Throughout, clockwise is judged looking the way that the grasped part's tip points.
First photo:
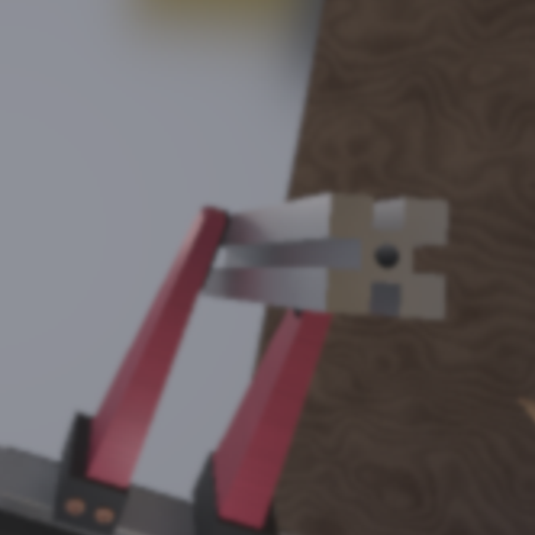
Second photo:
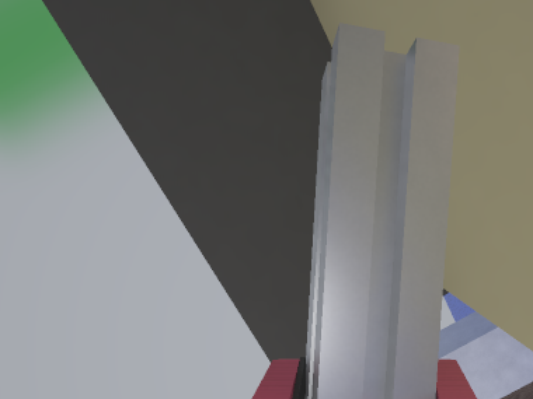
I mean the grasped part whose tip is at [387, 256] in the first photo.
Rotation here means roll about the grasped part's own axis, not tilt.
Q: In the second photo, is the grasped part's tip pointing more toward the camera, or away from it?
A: away
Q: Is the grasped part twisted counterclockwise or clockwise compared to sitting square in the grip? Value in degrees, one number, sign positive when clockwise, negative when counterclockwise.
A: 12
